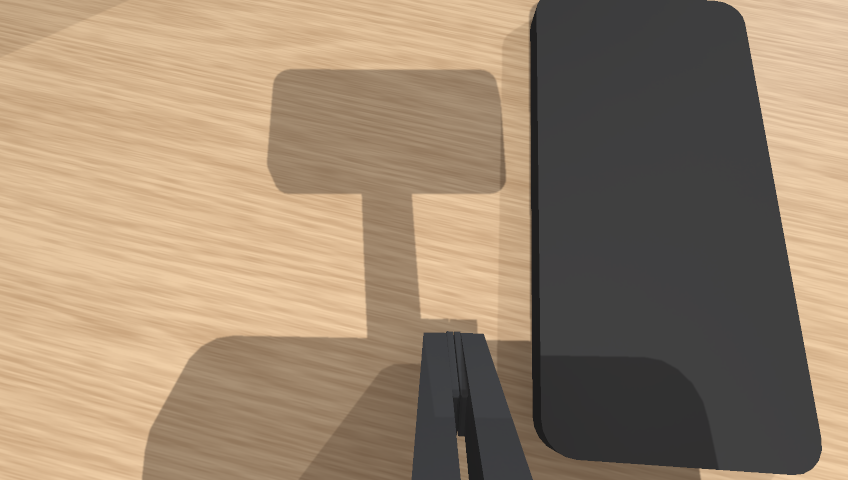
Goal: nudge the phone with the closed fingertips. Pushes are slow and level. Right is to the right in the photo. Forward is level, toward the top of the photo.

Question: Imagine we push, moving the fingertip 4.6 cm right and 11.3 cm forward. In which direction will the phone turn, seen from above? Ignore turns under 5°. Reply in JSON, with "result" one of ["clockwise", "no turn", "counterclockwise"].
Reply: {"result": "clockwise"}

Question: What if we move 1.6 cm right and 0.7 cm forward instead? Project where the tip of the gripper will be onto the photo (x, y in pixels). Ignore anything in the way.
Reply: [507, 323]

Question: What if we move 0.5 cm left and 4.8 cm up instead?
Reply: [446, 332]

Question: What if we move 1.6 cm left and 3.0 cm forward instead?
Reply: [398, 250]
